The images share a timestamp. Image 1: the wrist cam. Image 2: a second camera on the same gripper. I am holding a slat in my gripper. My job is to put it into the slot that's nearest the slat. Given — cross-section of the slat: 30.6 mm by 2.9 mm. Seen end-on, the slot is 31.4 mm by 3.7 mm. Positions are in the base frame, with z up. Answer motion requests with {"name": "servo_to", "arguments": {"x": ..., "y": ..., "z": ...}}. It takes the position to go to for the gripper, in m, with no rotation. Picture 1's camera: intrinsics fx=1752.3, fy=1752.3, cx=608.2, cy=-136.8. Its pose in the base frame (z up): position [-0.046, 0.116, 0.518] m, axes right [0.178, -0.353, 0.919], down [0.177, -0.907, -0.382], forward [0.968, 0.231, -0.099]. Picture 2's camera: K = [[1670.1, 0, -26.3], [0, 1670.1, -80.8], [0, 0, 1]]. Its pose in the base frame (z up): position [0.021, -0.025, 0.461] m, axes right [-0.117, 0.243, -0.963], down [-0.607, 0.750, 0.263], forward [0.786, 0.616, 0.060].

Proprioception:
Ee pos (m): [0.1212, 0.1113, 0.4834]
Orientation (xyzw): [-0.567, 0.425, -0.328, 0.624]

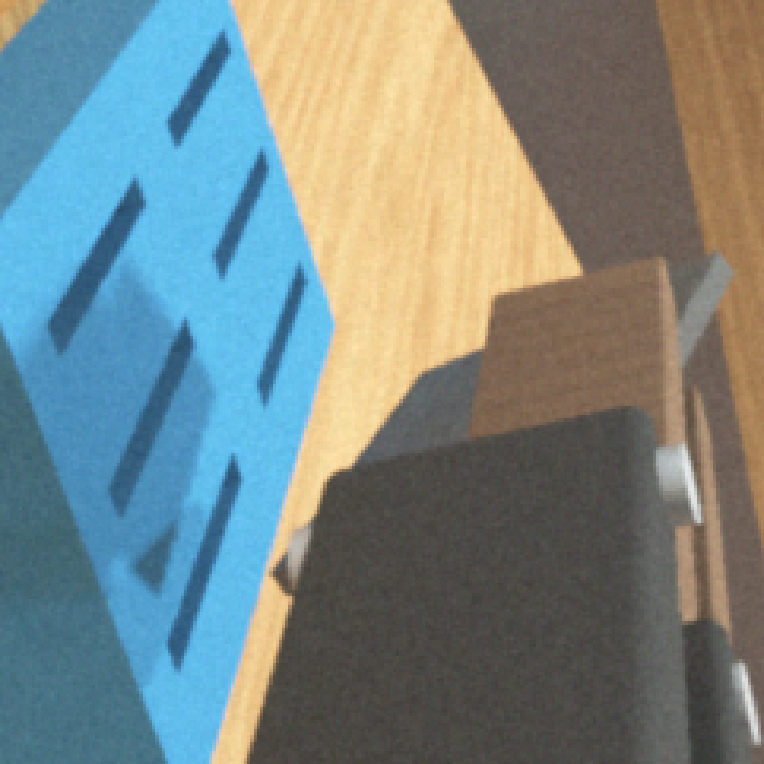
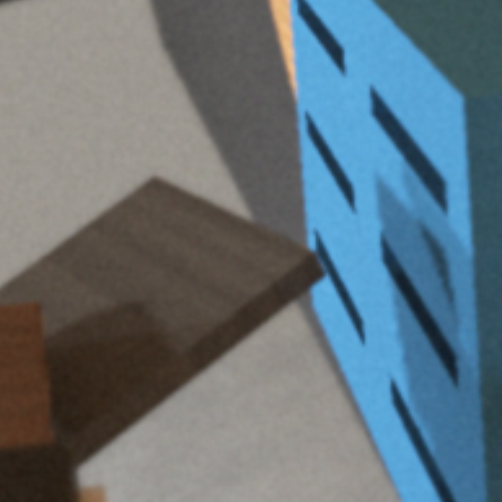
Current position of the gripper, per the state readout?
[0.1212, 0.1113, 0.4834]
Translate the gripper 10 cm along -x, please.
{"name": "servo_to", "arguments": {"x": 0.0212, "y": 0.1113, "z": 0.4834}}
